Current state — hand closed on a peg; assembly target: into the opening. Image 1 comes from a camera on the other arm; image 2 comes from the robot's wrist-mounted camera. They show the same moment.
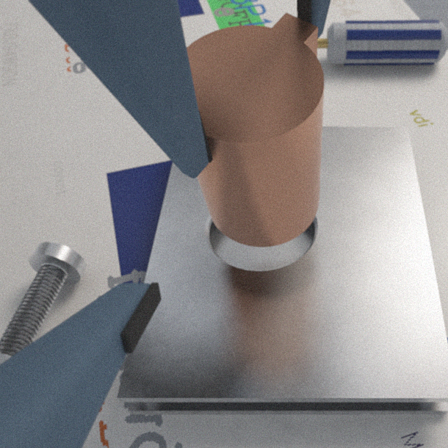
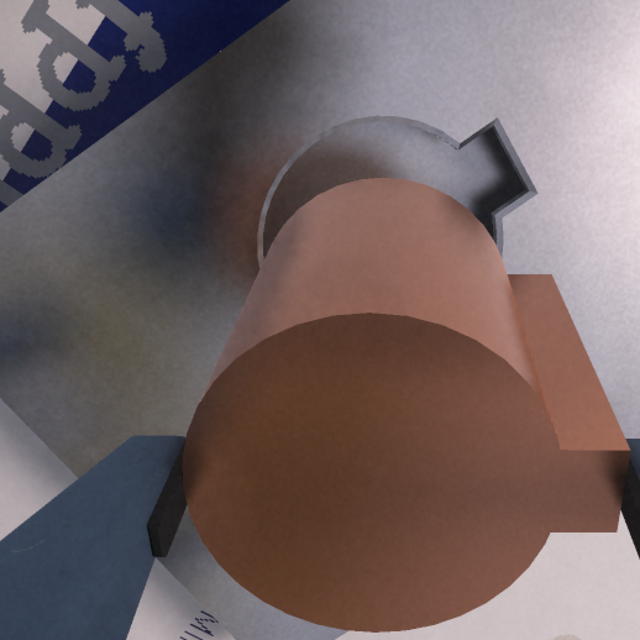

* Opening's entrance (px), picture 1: (261, 225)
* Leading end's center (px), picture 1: (263, 197)
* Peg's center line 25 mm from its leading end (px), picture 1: (257, 152)
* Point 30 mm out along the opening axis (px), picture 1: (255, 168)
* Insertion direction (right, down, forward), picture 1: [-0.02, 0.57, 0.82]
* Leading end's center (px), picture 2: (384, 304)
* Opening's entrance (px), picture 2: (383, 249)
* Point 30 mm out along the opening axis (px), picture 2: (412, 289)
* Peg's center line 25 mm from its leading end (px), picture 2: (380, 372)
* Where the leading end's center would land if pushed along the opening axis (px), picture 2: (367, 275)
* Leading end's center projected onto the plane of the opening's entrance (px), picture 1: (267, 235)

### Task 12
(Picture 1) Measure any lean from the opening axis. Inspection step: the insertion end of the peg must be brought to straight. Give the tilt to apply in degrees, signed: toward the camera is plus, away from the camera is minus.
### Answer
11.4°

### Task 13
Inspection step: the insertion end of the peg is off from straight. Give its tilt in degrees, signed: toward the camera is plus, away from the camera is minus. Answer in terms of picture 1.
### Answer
-11.4°

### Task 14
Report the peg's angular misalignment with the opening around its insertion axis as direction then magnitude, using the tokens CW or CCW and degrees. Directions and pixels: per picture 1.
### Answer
CW 32.1

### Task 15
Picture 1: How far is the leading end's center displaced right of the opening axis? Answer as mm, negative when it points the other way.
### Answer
2

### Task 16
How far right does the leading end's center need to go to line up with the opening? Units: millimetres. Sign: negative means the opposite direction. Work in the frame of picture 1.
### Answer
-2

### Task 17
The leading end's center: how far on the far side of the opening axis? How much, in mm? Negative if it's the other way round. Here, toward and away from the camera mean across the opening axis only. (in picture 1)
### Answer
-5

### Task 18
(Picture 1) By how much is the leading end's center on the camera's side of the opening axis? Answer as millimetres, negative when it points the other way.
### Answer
5

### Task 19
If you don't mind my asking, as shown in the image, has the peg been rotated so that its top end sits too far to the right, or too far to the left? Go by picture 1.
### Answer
Its top end sits 1.7° too far to the left.

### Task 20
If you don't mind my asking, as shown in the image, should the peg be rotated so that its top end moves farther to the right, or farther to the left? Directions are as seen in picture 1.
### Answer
Its top end should move 1.7° farther to the right.

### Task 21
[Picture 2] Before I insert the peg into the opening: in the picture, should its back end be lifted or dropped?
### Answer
Lifted

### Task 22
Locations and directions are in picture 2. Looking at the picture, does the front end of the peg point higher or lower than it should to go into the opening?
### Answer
higher
